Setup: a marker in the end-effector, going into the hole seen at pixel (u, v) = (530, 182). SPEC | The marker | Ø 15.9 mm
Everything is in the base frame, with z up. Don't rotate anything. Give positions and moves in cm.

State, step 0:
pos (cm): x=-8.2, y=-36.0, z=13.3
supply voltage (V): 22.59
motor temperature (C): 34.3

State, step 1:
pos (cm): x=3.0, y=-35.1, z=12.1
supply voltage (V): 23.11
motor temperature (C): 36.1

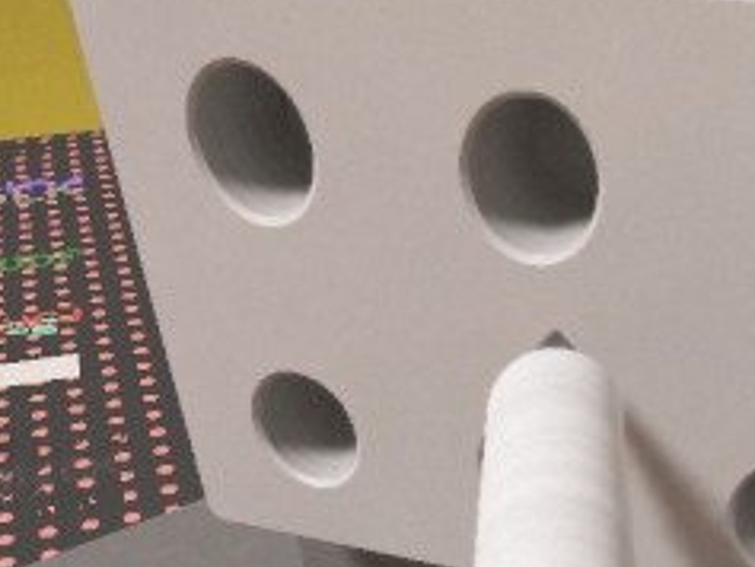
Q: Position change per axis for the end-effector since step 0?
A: x=11.2, y=0.9, z=-1.2
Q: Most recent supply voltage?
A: 23.11 V
